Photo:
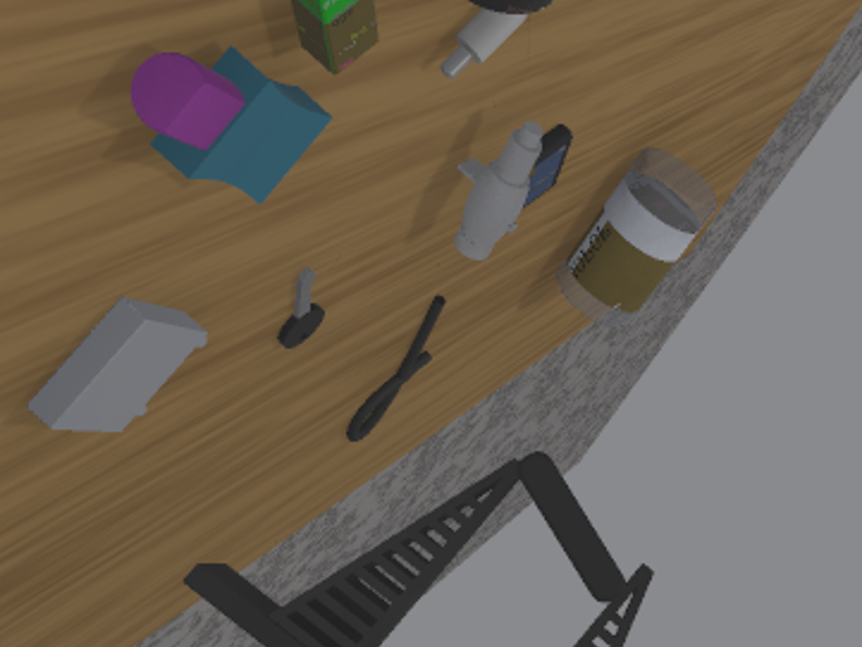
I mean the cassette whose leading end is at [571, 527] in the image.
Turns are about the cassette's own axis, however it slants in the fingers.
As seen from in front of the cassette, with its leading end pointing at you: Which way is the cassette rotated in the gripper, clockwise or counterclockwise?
Clockwise
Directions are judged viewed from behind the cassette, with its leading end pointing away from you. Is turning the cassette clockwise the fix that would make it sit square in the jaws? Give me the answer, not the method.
Yes
